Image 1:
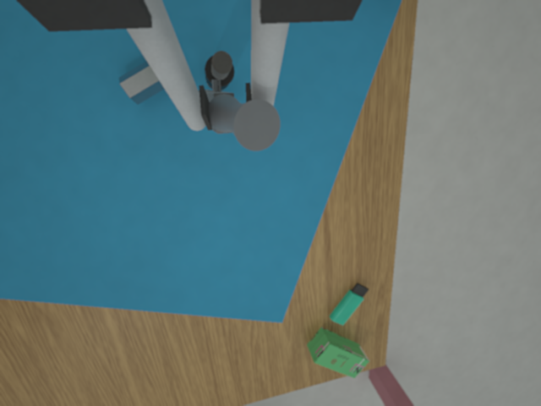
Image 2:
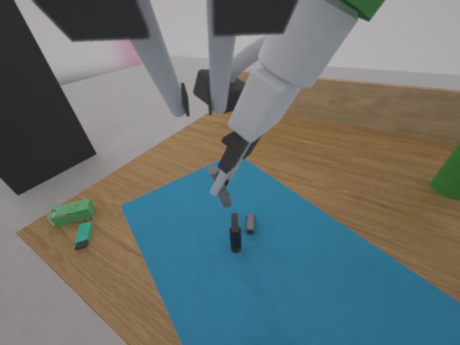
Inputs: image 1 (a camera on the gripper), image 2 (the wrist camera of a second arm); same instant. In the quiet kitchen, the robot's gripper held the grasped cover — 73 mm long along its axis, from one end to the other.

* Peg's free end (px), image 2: [234, 215]
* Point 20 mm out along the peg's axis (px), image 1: [224, 55]
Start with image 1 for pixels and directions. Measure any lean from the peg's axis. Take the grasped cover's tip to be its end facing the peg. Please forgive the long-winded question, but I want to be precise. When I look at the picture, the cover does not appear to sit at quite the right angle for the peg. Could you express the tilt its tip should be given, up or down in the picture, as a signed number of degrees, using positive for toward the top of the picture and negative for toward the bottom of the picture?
-4.3°
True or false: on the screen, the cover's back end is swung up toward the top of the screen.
False
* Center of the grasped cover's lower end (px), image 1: [204, 105]
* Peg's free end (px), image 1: [222, 62]
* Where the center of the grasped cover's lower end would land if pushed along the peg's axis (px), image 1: [204, 105]
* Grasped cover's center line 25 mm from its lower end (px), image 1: [216, 110]
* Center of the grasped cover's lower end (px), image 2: [227, 203]
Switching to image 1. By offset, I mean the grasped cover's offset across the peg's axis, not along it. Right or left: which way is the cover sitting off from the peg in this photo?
left
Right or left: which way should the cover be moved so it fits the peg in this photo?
right
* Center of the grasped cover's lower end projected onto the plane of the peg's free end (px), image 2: [227, 204]
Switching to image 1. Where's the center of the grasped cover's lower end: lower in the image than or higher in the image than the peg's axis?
Lower
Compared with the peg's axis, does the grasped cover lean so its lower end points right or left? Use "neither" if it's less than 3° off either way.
Left
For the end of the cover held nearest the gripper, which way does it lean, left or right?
right
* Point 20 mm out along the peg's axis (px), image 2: [234, 205]
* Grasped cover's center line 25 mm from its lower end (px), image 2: [222, 193]
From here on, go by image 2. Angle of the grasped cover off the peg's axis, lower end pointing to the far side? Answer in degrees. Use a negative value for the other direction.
6.9
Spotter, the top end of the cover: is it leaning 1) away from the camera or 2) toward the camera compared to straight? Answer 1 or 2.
2
